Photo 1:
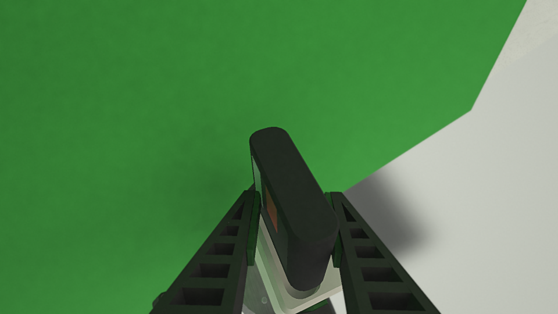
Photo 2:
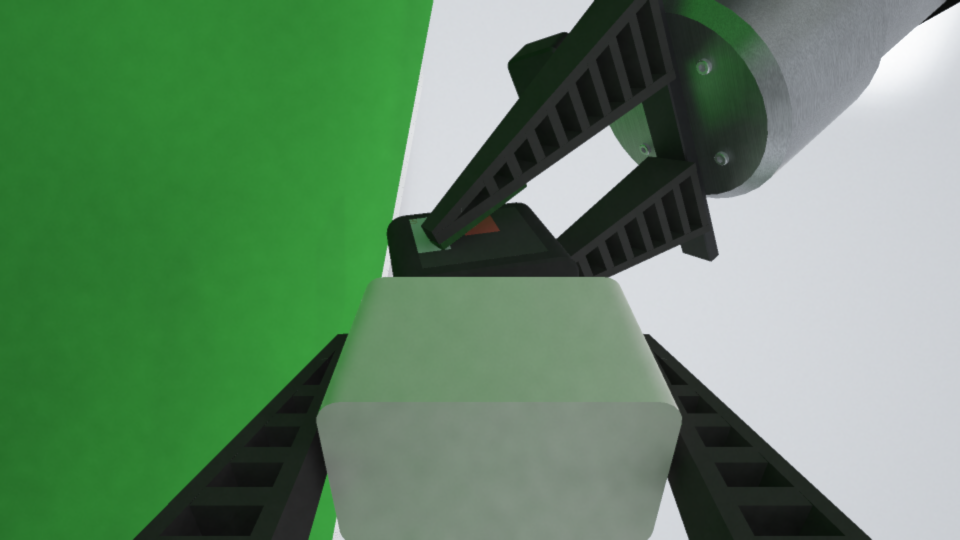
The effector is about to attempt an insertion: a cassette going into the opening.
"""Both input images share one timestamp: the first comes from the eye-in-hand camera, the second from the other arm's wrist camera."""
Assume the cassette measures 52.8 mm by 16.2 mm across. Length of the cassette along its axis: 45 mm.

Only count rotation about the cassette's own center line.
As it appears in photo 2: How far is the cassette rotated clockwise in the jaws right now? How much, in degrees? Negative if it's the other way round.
23.2

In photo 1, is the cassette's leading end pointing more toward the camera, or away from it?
Away

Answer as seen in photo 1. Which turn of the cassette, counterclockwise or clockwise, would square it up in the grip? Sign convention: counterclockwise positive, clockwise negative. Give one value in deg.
-23.2

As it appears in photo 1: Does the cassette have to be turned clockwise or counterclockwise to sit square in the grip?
Clockwise
